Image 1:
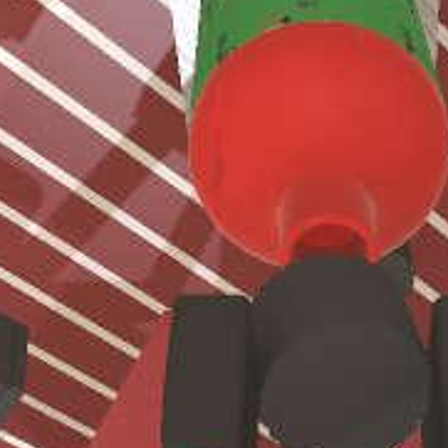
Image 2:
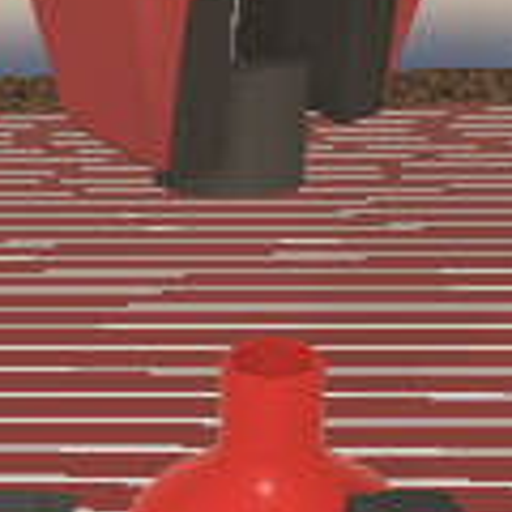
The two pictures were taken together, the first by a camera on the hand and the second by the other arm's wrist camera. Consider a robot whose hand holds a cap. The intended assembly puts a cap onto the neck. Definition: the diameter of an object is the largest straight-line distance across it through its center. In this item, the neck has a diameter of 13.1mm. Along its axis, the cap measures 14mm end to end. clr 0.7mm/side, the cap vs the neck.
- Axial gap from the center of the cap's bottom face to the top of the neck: 21.7 mm
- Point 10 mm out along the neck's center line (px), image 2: [273, 284]
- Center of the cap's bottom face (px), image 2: [229, 183]
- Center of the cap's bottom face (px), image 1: [327, 323]
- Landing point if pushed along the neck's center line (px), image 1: [318, 217]
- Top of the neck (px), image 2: [272, 359]

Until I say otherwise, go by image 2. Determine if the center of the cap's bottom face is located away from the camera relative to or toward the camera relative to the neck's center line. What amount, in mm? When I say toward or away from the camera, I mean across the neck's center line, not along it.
Away, 3.6 mm

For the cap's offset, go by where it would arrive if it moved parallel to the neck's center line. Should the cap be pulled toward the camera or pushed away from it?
pulled
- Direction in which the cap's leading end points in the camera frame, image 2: [0.01, 0.95, 0.31]
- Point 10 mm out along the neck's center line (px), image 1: [334, 304]
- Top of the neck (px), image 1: [329, 258]

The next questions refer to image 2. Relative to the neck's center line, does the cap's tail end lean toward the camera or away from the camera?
Away
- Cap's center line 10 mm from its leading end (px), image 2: [230, 98]
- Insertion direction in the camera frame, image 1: [-0.06, -0.69, 0.72]
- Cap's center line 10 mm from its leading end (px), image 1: [341, 375]

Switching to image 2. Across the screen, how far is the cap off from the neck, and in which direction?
5.4 mm to the left

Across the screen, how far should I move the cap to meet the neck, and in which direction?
5.4 mm to the right
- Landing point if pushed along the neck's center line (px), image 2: [229, 346]
